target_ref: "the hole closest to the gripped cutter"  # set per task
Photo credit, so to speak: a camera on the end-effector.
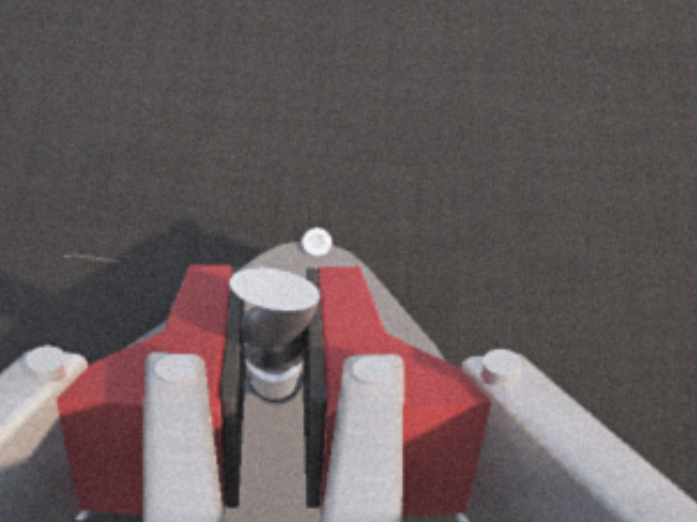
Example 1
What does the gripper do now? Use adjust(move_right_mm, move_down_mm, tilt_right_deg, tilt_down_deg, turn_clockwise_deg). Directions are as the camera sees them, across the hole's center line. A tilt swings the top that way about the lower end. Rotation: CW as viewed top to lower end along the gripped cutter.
adjust(0.1, 0.0, 0, 0, 0)
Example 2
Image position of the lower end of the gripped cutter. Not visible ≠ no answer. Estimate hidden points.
[274, 377]
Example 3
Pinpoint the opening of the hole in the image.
[274, 379]
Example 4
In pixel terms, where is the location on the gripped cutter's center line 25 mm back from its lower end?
[274, 363]
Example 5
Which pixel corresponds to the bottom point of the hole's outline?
[275, 402]
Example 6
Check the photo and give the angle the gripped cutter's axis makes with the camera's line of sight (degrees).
6
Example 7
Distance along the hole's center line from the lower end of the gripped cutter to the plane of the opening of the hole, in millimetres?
Can't tell exactly when looking along the axis: roughly 0 to 9 mm. A look from the side would help.
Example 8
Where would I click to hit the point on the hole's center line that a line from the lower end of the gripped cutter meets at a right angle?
[274, 377]
